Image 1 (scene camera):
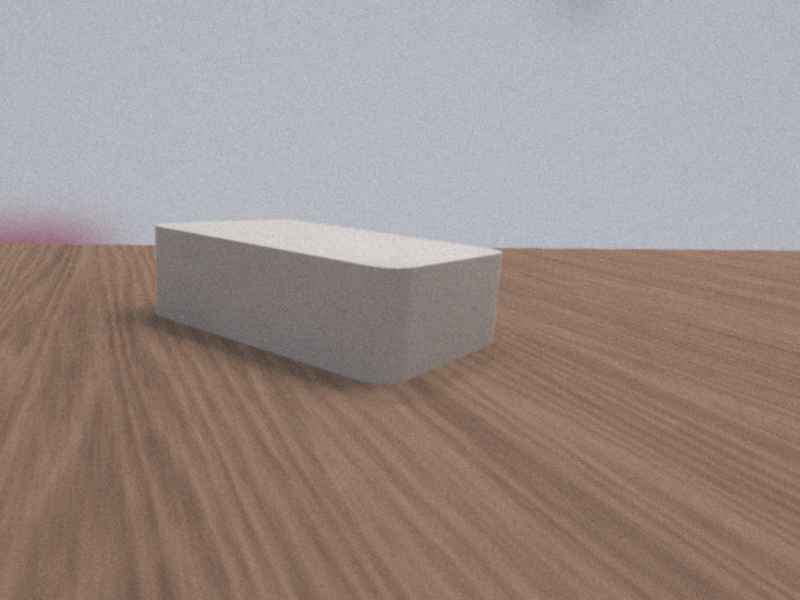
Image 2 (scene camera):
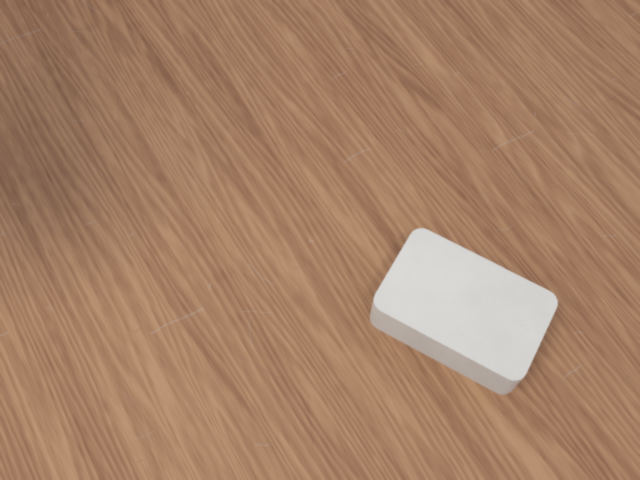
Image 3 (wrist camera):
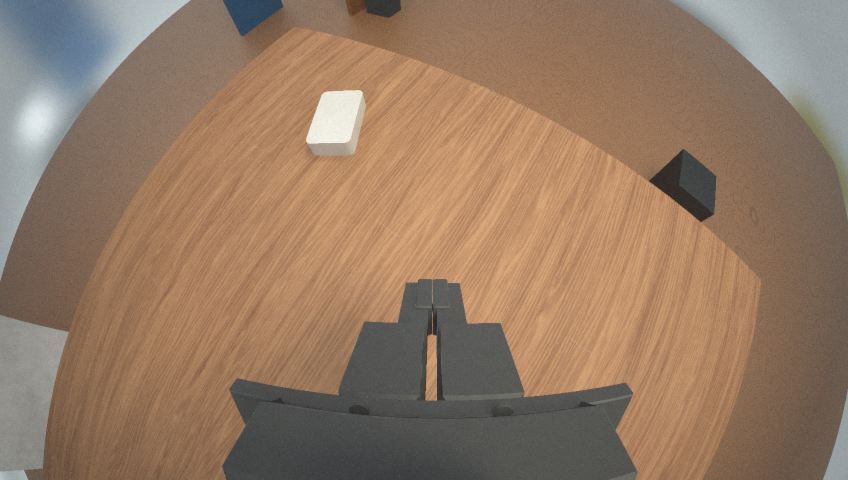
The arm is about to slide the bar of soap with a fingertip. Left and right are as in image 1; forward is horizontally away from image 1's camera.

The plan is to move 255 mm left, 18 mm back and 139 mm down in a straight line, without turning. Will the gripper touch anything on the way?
Yes
